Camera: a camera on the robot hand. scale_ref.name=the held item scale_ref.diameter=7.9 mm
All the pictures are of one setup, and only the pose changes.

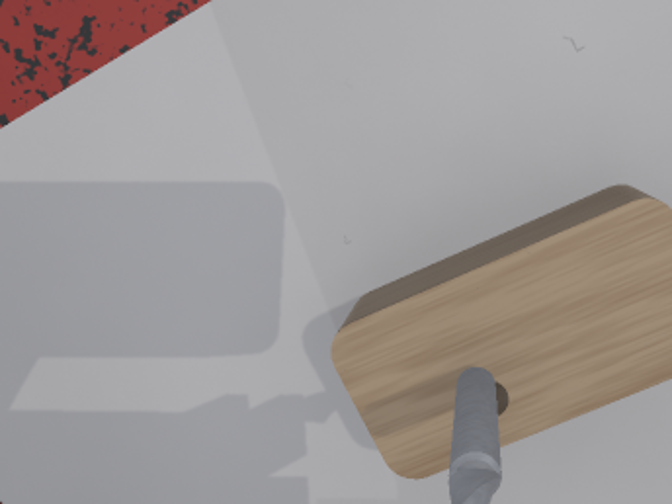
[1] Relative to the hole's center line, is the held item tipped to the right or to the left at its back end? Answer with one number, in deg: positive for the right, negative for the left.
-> 0
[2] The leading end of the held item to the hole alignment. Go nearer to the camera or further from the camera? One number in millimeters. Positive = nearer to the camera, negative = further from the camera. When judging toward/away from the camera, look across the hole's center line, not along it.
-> -4
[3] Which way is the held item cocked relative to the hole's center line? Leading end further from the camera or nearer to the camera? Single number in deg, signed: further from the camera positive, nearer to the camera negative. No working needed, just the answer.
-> 2
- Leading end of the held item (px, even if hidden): x=476, y=384
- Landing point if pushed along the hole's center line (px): x=476, y=380

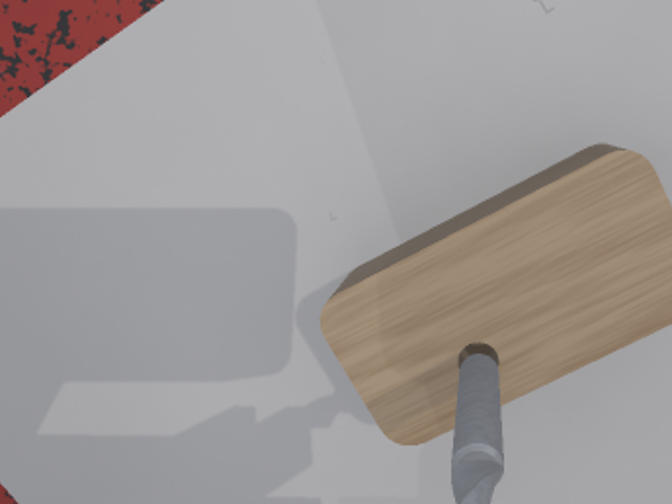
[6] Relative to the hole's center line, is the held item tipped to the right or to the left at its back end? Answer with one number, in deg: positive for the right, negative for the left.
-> 0
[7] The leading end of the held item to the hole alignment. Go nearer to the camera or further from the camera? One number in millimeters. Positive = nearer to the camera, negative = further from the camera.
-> 0
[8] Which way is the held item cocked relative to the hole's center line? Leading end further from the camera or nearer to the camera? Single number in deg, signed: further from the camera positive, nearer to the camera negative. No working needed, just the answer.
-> 0
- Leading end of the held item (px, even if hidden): x=479, y=370
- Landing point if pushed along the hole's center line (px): x=479, y=362

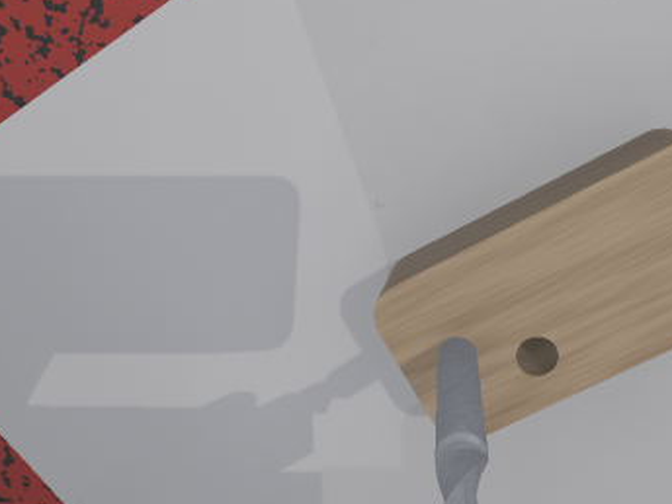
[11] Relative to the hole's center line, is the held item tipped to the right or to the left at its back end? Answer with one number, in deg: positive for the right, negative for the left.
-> 3
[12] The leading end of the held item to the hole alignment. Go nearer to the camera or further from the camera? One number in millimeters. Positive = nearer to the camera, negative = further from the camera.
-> -2
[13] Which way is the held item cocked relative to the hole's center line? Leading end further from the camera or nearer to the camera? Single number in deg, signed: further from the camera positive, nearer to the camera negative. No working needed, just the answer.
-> -1
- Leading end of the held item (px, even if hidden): x=457, y=353
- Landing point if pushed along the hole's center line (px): x=457, y=352

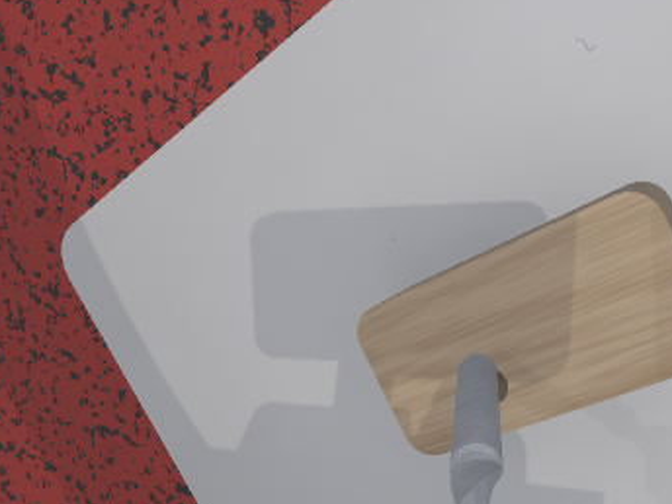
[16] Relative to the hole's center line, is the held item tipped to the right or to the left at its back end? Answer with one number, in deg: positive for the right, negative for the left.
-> 20
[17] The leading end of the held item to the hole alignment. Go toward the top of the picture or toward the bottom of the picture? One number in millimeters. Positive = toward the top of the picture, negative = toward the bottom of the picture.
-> -8
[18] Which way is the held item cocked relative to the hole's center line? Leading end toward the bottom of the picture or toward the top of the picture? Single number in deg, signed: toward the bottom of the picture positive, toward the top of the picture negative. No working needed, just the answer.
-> -1
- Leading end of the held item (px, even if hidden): x=477, y=370
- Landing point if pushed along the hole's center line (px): x=493, y=354
